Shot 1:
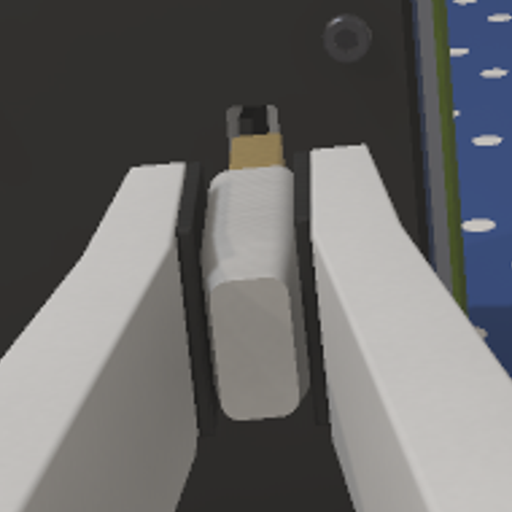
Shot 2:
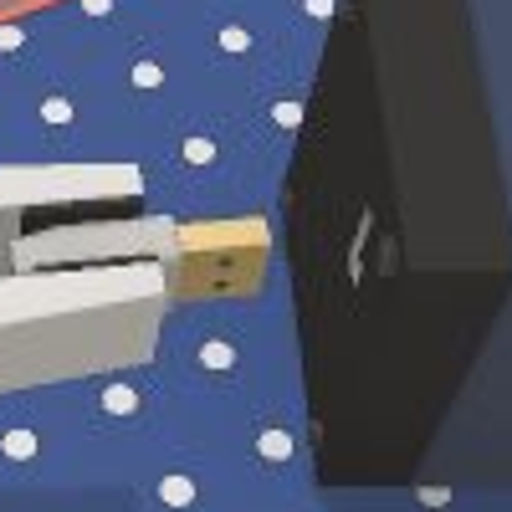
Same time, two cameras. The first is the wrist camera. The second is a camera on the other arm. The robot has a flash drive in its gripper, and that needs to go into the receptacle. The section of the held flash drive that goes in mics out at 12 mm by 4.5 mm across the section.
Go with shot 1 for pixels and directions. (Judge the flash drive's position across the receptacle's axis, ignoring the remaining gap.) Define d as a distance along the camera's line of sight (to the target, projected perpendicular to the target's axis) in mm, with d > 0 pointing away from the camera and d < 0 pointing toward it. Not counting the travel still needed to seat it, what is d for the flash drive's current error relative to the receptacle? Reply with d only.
-3
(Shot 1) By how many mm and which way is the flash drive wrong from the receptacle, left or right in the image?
2 mm right
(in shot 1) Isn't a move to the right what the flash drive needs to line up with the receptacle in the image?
No
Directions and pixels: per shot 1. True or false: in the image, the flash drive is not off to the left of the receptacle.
True
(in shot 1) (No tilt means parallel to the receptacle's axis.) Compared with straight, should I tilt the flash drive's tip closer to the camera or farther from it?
Closer to the camera.
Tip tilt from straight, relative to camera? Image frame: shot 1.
2.5° away from the camera.
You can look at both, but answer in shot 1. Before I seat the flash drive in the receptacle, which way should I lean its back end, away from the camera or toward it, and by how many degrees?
Away from the camera, by 2.5 degrees.
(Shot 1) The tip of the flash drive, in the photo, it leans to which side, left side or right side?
left
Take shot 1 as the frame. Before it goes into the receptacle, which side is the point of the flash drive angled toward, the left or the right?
It's angled toward the left.
